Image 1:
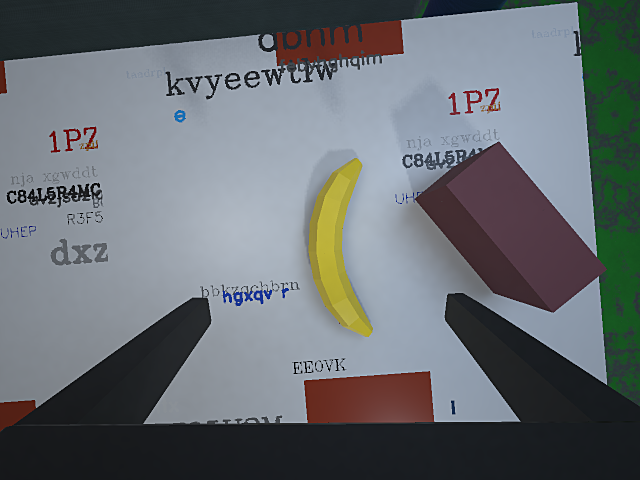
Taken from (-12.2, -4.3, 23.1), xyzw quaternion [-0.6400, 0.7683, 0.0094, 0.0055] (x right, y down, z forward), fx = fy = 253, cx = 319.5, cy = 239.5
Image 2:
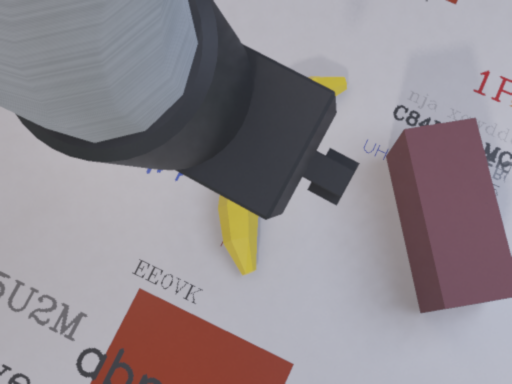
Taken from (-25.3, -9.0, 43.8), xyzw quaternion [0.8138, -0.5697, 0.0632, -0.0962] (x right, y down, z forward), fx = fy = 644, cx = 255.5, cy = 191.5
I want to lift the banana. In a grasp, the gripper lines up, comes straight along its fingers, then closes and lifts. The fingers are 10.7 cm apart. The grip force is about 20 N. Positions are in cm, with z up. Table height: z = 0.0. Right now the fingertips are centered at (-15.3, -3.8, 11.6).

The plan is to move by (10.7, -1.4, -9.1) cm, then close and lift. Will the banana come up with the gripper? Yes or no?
No

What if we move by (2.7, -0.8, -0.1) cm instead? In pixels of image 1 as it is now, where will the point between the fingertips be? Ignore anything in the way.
(333, 244)

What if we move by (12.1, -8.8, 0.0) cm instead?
(472, 6)

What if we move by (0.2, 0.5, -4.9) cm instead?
(317, 284)

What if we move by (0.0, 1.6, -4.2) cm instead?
(301, 293)
